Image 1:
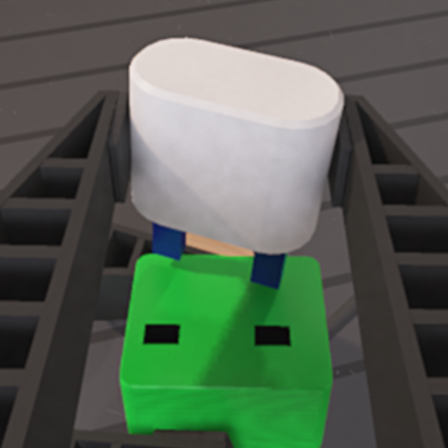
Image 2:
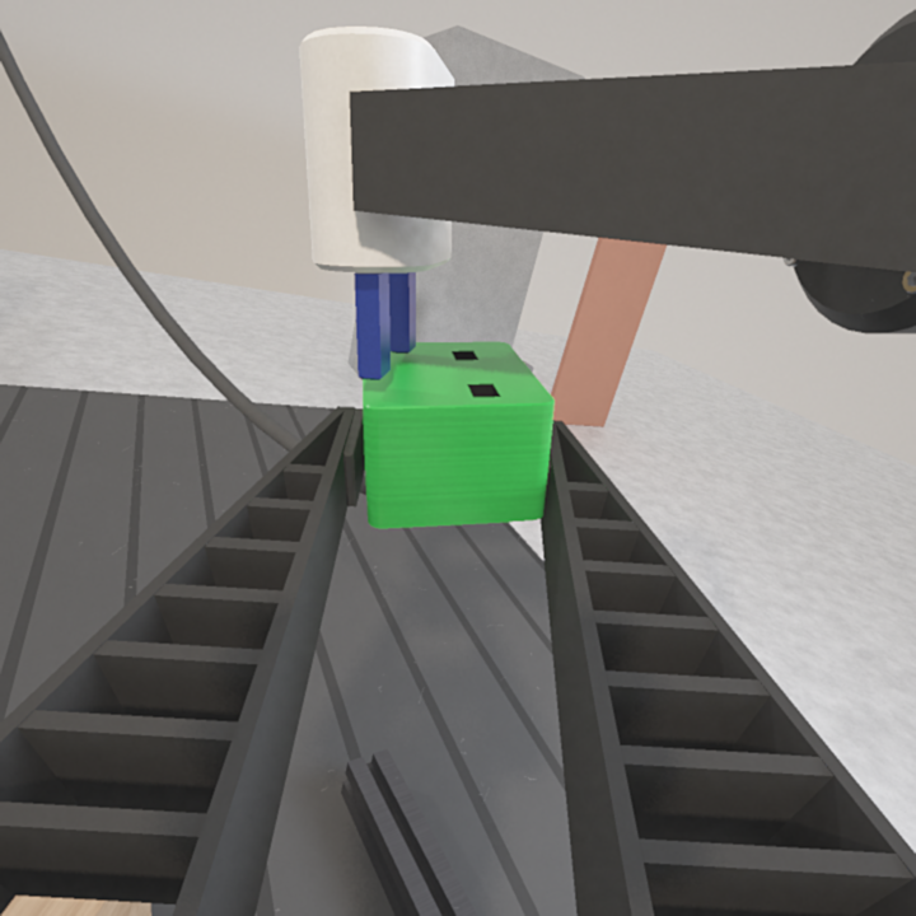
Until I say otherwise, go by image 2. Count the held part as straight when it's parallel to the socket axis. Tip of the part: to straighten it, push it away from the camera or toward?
Away
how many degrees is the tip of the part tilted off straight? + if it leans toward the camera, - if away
+4°
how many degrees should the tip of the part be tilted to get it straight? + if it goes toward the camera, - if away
-4°
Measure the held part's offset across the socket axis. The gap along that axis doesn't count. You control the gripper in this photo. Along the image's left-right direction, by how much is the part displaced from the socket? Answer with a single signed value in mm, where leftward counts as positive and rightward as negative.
+15.9 mm
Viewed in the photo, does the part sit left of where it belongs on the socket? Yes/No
Yes
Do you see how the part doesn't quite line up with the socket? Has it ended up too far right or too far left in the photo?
It's ended up too far left.
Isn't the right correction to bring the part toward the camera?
No
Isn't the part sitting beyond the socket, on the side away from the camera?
No
